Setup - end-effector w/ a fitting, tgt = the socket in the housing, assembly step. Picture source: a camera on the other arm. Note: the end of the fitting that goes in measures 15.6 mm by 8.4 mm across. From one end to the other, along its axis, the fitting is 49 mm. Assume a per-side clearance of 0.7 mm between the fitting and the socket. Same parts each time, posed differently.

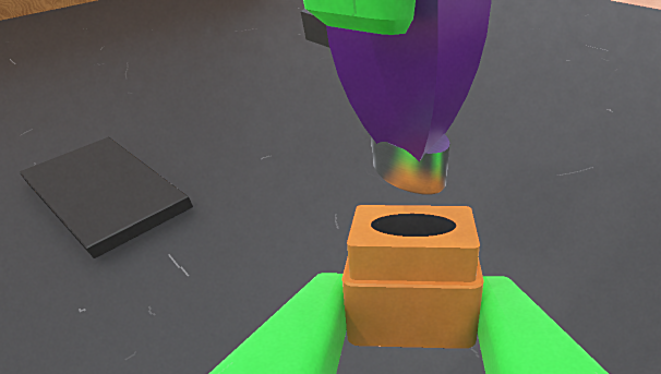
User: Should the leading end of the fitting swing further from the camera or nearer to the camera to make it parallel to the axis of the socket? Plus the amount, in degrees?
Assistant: nearer, 20 degrees

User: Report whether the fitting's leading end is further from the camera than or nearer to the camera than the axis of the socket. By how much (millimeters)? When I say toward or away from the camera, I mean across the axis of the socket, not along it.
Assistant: further, 1.3 mm

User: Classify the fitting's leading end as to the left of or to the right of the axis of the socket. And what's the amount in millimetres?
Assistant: left, 1.0 mm
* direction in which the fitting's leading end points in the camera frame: [0.03, 0.61, 0.79]
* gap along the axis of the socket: 9.9 mm

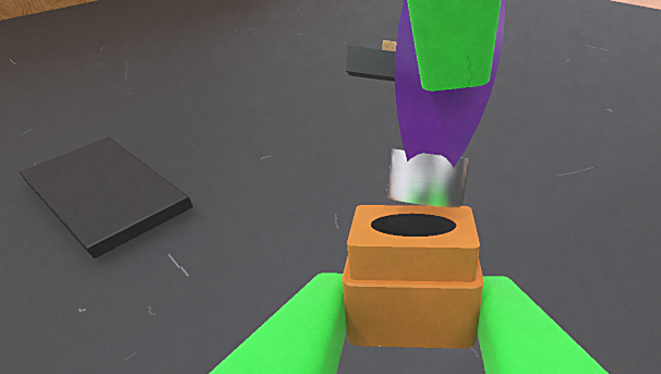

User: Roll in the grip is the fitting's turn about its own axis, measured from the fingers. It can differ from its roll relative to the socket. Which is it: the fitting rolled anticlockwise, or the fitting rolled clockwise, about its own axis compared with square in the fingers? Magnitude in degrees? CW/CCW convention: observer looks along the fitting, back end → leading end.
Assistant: clockwise, 5 degrees

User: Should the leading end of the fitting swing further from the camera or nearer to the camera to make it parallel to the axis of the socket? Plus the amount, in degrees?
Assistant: further, 18 degrees

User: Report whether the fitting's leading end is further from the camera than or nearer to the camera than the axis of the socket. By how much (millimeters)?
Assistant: further, 3.8 mm

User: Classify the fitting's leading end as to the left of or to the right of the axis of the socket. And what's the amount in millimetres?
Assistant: right, 2.1 mm
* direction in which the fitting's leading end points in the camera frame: [-0.13, 0.96, 0.25]
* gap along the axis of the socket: 3.1 mm

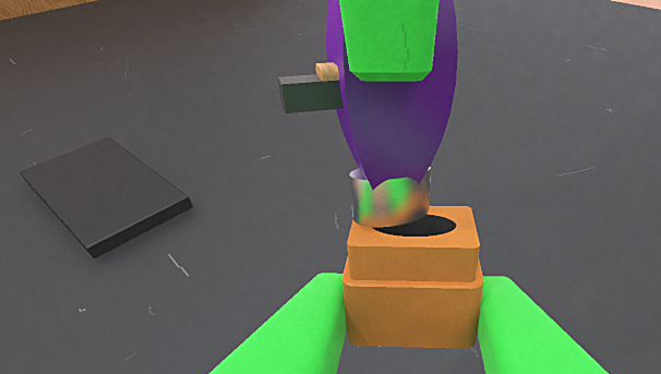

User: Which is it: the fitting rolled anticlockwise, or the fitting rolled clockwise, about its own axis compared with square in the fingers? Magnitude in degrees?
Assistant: anticlockwise, 20 degrees

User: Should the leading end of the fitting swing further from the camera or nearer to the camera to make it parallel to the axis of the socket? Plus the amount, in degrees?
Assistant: 0 degrees

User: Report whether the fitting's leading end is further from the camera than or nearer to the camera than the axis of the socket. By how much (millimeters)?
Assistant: further, 0.5 mm

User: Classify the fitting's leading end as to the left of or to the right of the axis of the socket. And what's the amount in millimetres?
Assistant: left, 4.4 mm
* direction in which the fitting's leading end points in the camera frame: [0.01, 0.84, 0.54]
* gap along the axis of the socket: 1.5 mm

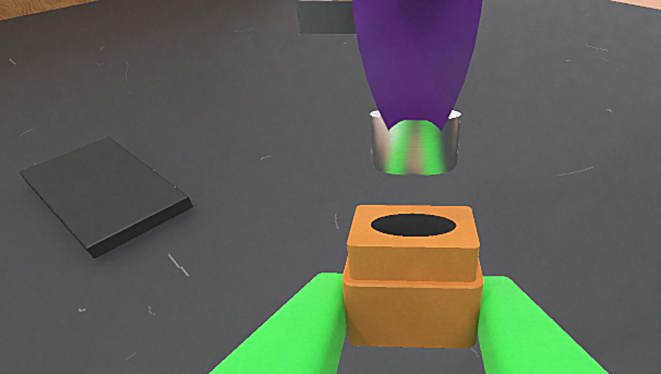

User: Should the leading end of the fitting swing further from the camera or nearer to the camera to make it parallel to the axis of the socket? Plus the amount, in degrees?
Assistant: 0 degrees

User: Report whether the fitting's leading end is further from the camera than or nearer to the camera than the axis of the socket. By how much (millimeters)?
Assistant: 0.0 mm

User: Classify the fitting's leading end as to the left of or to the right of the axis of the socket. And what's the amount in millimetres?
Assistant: 0.0 mm
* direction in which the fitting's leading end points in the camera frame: [0.01, 0.84, 0.54]
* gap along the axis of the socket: 12.0 mm

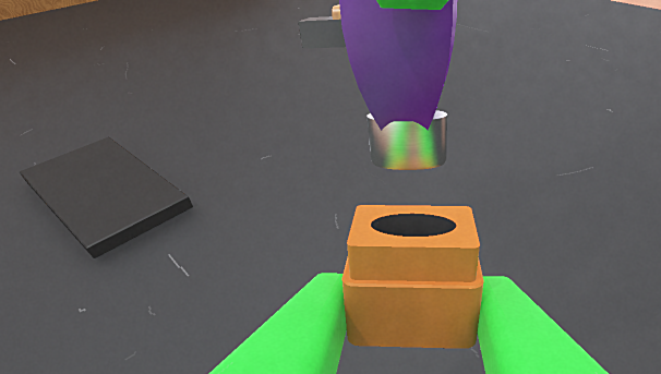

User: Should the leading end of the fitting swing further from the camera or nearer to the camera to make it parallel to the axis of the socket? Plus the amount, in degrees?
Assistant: nearer, 1 degree

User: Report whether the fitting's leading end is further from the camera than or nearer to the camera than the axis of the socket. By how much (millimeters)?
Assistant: further, 9.2 mm

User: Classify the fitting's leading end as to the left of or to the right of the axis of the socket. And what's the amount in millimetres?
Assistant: left, 1.2 mm
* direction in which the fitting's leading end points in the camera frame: [0.06, 0.83, 0.55]
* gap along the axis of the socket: 9.5 mm

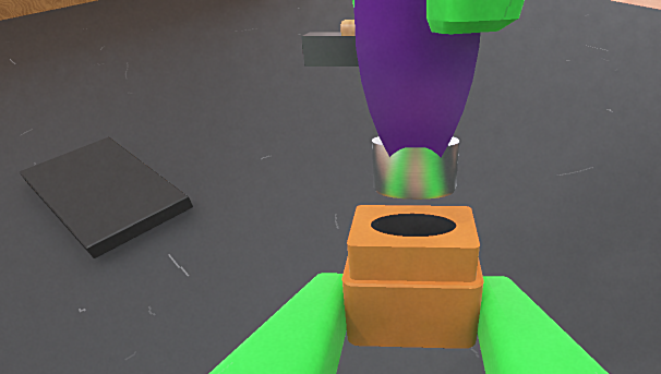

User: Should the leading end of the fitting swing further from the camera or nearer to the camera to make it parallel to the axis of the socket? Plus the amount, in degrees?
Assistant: 0 degrees

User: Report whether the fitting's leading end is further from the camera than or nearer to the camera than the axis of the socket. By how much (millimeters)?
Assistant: 0.0 mm

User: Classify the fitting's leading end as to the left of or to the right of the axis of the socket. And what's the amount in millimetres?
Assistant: right, 0.1 mm
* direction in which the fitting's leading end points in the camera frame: [0.01, 0.84, 0.54]
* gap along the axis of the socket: 7.4 mm

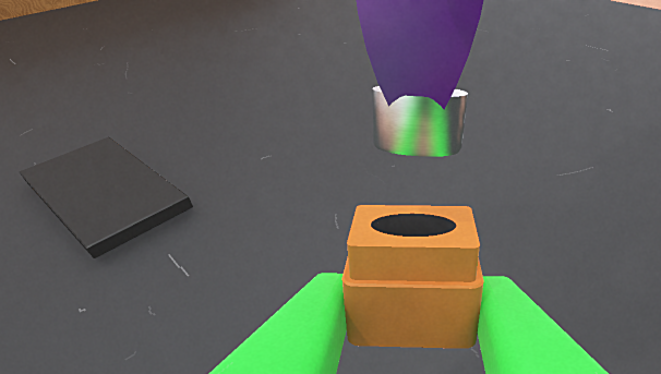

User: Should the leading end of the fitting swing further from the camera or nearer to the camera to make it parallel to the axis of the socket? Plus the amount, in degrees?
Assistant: 0 degrees

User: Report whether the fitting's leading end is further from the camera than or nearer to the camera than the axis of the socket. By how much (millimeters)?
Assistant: nearer, 1.9 mm

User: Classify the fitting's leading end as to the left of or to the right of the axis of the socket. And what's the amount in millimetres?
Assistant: right, 0.4 mm
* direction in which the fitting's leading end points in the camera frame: [-0.02, 0.84, 0.54]
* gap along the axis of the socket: 16.2 mm
